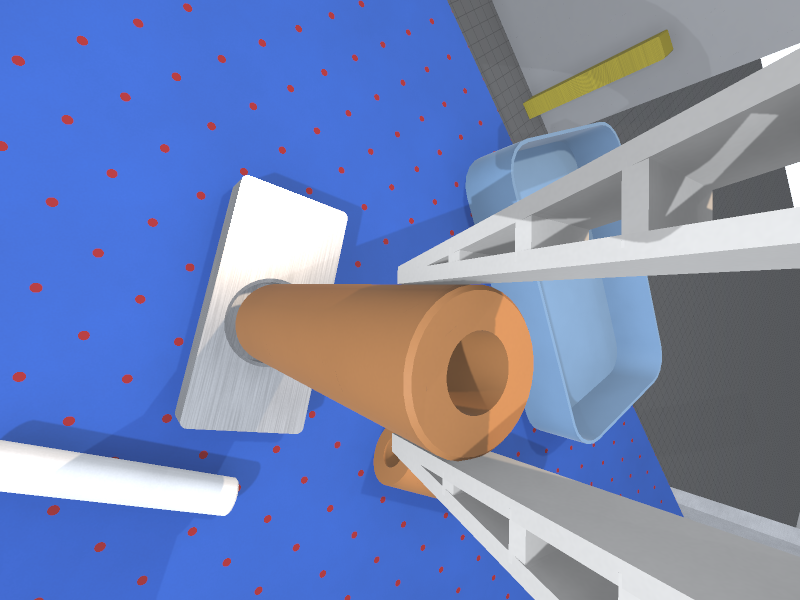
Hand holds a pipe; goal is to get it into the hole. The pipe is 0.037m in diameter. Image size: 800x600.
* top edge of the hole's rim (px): (277, 282)
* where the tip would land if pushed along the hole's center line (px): (271, 322)
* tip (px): (277, 323)
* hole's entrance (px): (271, 322)
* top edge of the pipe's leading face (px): (283, 284)
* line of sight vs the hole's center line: 17°

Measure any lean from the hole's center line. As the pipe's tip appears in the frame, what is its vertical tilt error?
Tip tilted up
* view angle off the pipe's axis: 18°
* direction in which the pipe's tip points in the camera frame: [-0.58, -0.02, 0.82]
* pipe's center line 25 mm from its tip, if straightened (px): (296, 325)
